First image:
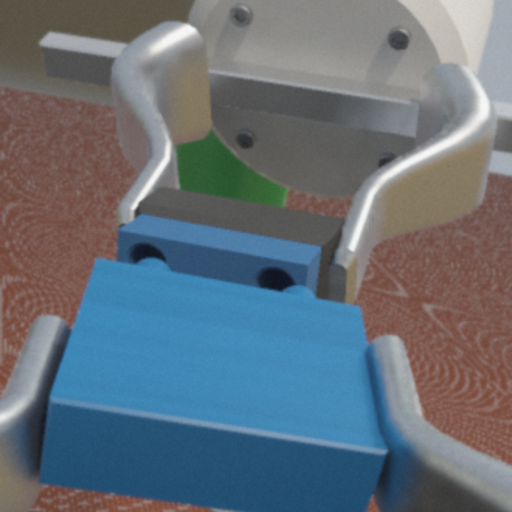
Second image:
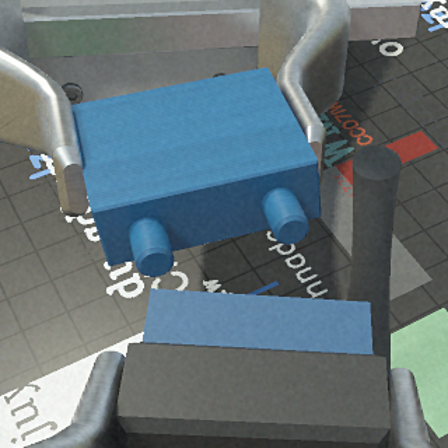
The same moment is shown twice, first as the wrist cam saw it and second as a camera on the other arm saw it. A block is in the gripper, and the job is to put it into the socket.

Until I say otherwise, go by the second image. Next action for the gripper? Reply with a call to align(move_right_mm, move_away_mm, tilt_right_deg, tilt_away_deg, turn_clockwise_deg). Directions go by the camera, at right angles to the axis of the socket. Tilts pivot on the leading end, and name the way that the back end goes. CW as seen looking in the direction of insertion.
align(6.0, 3.1, 16, -7, -8)
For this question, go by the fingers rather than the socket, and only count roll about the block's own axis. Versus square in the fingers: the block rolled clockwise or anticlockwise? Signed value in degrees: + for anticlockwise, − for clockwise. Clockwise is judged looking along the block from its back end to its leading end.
-8
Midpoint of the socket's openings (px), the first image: x=209, y=276
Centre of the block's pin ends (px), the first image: x=225, y=287
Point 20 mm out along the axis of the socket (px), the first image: x=162, y=323
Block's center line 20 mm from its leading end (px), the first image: x=220, y=362
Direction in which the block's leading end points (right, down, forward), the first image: [-0.06, -0.48, 0.88]
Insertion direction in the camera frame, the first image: [0.21, -0.33, 0.92]
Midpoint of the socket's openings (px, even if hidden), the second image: x=260, y=317
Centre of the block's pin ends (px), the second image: x=225, y=248
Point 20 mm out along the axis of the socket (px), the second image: x=265, y=224
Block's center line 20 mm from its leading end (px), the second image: x=199, y=175
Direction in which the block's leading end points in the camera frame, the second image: [0.32, 0.68, -0.66]
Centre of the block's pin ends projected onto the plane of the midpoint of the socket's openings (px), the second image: x=220, y=301
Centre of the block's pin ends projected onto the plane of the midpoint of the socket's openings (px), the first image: x=246, y=264
